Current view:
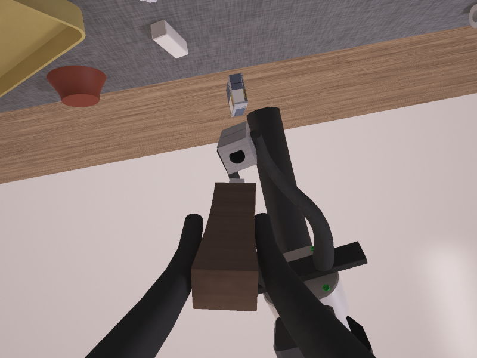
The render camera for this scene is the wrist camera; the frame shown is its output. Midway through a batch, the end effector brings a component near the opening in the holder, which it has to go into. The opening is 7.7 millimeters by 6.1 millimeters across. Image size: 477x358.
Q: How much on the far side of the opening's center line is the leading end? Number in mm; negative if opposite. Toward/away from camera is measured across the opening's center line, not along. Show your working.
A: Leading end at (237, 182), opening at (237, 156)
Gap along the axis ≈ 25.3 mm
Pushed straight in, it lands at (239, 161)
Its miss has a component of 5.2 px farther from the camera
Scale that way ≈ 1.9 px/mm
Offset = 5.2 / 1.9 = 2.7 mm
=> +2.7

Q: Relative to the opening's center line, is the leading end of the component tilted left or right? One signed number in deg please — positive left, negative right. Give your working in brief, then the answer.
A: Leading end at (237, 182)
50 mm back along its center line: (229, 251)
If it were straight, that would be at (230, 255)
The difference has a component of 2.1 px left
At about 3.54 px/mm, that's 2.1 / 3.54 = 0.6 mm
Its tail end leans asin(0.6 / 50) = 1° that way, so its leading end points right
=> -1

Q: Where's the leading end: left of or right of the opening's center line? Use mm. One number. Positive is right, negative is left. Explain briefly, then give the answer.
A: Leading end at (237, 182), opening at (237, 156)
Gap along the axis ≈ 25.3 mm
Pushed straight in, it lands at (239, 161)
Its miss has a component of 2.6 px right
Scale that way ≈ 2.02 px/mm
Offset = 2.6 / 2.02 = 1.3 mm
=> +1.3

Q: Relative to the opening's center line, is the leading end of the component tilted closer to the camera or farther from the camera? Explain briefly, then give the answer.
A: If it were straight, the component would be seen about 24° from end-on
It's seen about 23° from end-on
Its tail end leans 24 - 23 = 1° closer to the camera, so its leading end points farther from the camera
=> Farther

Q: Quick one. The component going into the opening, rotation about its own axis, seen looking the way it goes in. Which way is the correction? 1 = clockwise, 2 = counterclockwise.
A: 2

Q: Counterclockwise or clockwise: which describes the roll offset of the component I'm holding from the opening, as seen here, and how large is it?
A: Clockwise, 23°.
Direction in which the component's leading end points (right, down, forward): [0.04, -0.38, 0.93]
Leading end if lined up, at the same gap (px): (234, 176)
